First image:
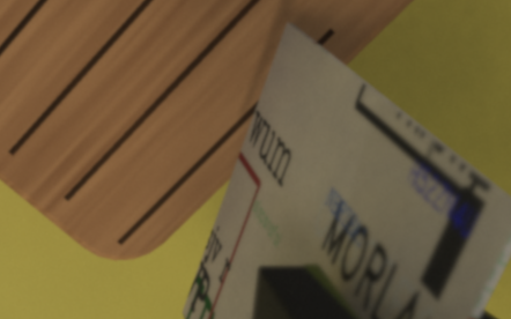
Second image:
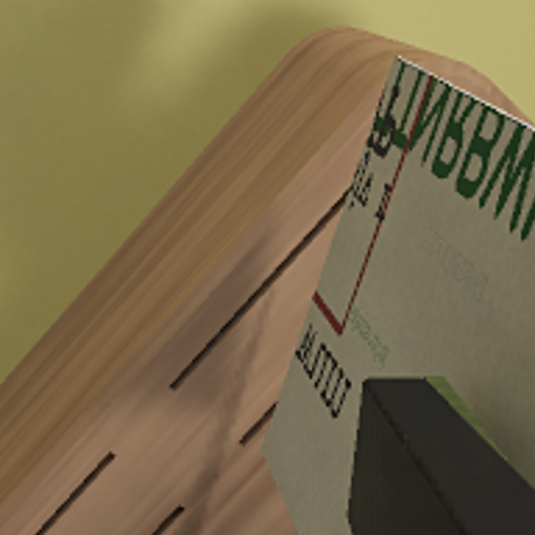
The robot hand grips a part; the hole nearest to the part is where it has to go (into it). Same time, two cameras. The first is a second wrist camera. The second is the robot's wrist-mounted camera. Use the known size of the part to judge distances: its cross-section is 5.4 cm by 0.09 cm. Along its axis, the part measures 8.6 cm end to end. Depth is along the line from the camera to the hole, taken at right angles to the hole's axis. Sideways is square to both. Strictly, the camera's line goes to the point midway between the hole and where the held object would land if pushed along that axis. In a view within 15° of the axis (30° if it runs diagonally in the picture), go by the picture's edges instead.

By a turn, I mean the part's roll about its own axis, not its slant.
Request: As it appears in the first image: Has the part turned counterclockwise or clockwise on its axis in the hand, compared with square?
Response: clockwise
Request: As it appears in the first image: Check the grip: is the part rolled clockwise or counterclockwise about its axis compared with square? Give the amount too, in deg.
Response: clockwise, 13°
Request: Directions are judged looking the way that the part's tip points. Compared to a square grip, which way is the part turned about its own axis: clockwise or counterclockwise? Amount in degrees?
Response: clockwise, 13°
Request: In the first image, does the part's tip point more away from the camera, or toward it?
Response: away
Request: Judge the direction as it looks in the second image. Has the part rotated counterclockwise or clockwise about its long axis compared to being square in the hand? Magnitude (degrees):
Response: clockwise, 13°
